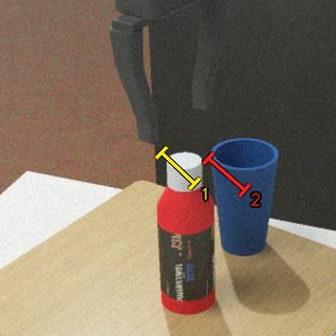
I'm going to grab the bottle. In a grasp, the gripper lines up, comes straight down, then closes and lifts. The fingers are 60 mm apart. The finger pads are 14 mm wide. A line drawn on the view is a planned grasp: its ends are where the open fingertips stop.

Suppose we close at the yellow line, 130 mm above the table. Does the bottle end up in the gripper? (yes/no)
yes
